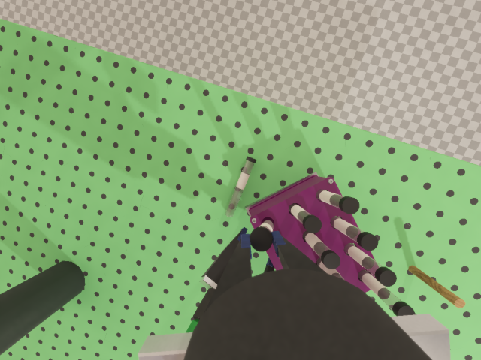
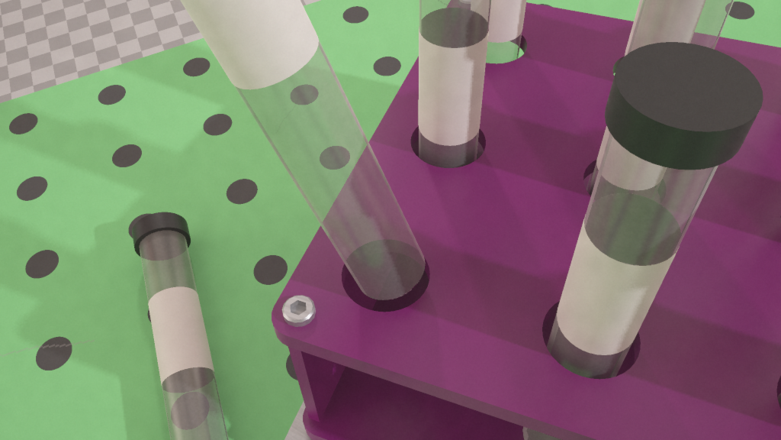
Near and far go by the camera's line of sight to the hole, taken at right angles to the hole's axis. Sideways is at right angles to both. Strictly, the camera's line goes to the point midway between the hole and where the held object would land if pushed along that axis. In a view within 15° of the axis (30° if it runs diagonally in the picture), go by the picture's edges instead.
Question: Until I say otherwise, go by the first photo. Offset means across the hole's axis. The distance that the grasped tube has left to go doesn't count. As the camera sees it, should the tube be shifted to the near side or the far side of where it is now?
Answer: the near side
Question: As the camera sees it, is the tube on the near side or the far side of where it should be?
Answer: the far side
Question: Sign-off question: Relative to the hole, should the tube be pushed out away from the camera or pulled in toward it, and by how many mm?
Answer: In toward the camera, 2 mm
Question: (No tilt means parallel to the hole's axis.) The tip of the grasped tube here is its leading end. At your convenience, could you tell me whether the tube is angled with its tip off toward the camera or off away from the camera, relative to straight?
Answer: Away
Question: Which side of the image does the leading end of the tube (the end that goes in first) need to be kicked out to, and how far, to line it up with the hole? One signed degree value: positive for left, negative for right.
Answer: 4.7°
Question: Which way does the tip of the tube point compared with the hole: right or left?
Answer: Right
